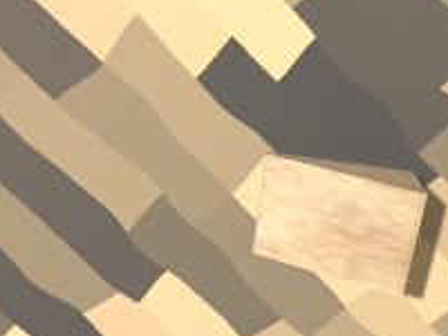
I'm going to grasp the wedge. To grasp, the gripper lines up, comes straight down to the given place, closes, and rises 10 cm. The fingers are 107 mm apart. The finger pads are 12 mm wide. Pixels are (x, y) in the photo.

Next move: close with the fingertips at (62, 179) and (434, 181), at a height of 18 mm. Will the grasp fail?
Yes
